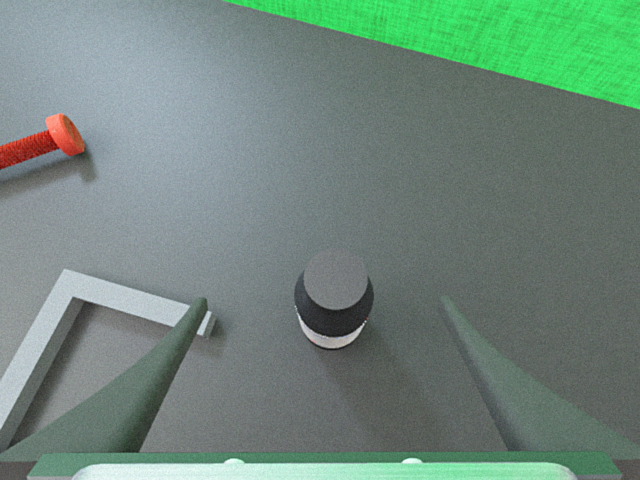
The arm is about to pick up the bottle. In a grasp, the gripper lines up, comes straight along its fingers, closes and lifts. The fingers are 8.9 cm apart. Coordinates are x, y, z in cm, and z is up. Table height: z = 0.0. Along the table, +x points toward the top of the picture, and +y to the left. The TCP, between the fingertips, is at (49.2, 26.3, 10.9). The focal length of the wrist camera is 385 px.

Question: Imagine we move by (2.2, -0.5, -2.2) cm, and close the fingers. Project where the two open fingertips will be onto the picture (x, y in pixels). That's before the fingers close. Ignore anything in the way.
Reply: (237, 268) and (430, 267)

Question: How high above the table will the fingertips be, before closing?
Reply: 8.7 cm

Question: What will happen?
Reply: It's held firmly, and lifts cleanly.
